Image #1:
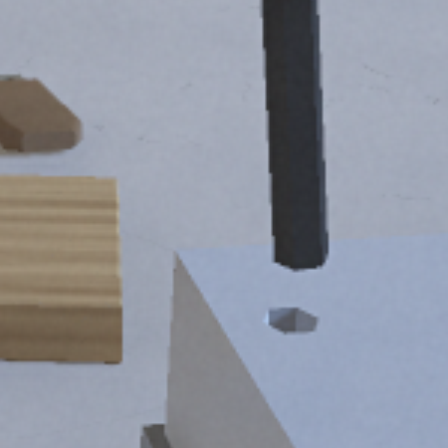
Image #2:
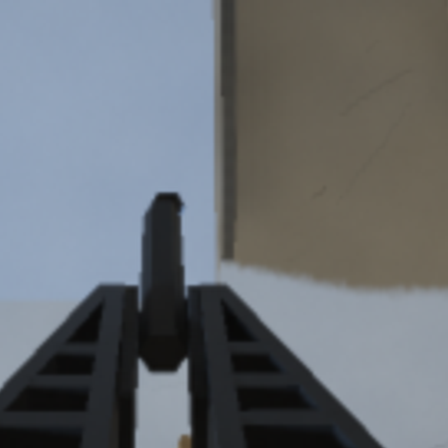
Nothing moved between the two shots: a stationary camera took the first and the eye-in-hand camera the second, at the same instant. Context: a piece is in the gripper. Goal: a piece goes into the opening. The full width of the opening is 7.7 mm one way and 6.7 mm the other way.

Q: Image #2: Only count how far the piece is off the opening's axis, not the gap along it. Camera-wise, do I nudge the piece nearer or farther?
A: farther
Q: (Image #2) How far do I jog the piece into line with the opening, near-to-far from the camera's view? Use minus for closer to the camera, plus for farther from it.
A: +1.6 mm
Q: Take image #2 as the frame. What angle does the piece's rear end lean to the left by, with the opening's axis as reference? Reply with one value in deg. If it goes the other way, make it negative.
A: -6
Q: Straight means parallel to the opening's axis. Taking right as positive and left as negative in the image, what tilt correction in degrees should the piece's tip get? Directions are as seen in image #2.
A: 6°
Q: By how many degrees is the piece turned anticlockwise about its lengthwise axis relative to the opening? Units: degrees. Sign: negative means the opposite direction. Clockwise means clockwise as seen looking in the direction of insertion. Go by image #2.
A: -2
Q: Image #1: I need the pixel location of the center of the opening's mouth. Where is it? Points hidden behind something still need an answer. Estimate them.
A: (291, 320)
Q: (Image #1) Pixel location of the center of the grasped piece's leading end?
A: (301, 257)
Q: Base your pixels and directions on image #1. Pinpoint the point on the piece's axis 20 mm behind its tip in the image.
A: (294, 114)
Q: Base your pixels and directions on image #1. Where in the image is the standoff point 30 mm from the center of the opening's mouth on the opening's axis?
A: (306, 105)
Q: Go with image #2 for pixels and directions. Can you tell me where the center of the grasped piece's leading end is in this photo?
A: (162, 216)
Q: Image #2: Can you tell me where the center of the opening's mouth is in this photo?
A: (167, 207)
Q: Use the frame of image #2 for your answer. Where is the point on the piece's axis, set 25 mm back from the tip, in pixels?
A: (162, 270)
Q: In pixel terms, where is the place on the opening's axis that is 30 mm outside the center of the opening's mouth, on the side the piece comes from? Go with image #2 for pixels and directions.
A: (150, 267)
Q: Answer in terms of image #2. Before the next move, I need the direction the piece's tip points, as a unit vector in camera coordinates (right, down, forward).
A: [0.00, -0.49, 0.87]
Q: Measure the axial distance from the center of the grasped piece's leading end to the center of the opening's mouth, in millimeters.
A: 9.7
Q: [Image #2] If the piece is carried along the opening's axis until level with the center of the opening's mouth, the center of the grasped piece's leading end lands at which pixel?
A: (167, 199)
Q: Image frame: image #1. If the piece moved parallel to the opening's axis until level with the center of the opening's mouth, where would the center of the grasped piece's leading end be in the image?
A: (296, 326)
